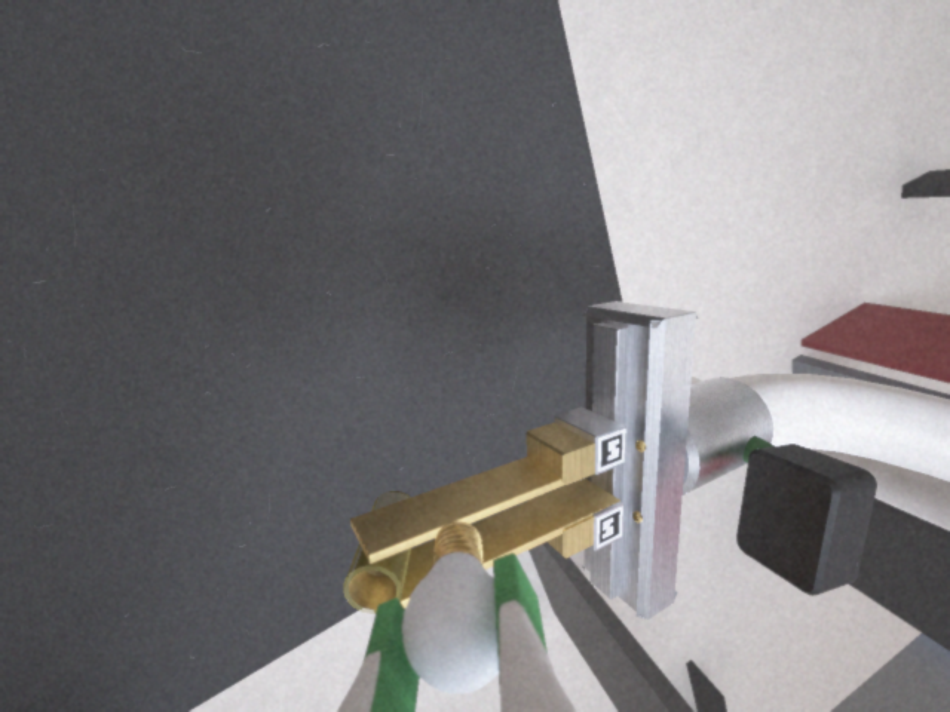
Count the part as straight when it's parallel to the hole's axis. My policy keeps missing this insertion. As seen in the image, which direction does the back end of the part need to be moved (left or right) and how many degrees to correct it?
Left, 2 degrees
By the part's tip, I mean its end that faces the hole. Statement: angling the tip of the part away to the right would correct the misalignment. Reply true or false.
true
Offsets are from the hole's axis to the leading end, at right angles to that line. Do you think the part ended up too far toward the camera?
Yes
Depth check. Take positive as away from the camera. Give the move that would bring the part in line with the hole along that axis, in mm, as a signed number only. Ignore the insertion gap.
+24
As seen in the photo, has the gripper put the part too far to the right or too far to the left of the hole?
It has put it too far to the right.
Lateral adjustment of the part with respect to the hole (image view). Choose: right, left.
Left
